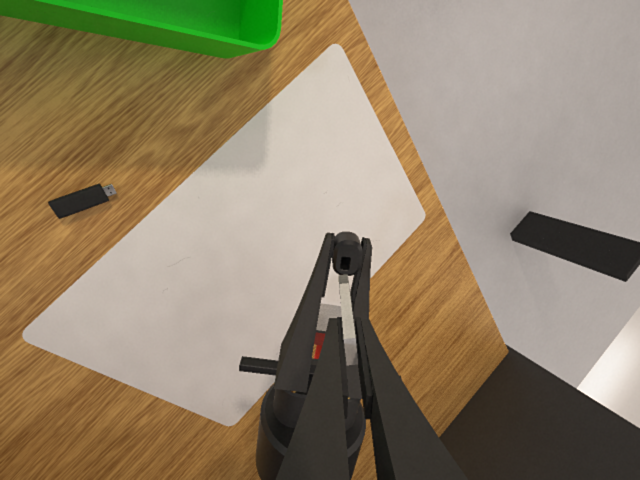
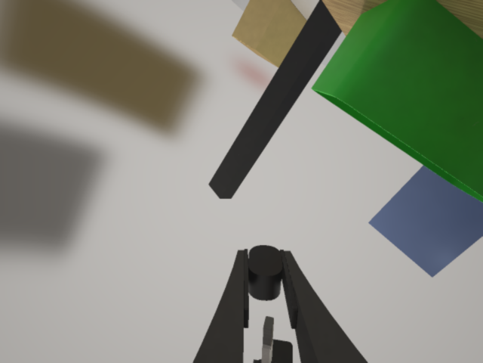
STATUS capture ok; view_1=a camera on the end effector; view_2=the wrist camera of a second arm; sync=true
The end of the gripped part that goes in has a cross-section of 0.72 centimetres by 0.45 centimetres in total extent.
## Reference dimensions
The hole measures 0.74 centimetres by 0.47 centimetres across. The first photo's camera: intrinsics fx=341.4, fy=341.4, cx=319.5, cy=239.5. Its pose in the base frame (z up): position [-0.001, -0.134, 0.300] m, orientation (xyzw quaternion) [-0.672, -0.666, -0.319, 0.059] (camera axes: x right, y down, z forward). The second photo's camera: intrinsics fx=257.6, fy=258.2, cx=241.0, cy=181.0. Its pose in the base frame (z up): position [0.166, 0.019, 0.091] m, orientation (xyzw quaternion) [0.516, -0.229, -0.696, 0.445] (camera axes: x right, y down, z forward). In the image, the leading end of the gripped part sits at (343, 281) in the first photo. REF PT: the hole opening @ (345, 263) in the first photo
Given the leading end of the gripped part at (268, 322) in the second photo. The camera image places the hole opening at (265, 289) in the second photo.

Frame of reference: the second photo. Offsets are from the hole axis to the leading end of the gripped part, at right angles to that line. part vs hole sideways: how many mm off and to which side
2 mm, right
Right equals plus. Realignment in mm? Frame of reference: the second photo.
-2 mm
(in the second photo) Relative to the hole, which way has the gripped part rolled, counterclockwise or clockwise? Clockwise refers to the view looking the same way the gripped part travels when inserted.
counterclockwise
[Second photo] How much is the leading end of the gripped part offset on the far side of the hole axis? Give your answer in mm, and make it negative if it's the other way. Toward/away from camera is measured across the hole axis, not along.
1
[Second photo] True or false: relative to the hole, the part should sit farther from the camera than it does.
False
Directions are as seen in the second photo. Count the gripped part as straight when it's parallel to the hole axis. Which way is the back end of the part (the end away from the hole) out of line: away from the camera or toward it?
Toward it
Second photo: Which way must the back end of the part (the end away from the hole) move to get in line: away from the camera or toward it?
Away from the camera
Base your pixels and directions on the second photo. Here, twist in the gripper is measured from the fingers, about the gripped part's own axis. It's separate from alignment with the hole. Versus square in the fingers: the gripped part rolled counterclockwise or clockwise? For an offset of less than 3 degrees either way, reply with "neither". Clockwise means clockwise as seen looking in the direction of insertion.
counterclockwise
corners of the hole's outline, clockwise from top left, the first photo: (341, 256), (350, 257), (348, 270), (340, 269)
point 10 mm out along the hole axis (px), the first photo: (346, 271)
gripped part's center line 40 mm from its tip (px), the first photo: (349, 336)
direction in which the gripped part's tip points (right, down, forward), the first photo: [0.01, -0.38, 0.93]
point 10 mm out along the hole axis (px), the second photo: (265, 305)
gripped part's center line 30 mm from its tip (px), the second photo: (266, 362)
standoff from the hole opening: 23 mm
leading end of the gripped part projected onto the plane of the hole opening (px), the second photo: (270, 288)
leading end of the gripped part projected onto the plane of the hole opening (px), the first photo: (341, 261)
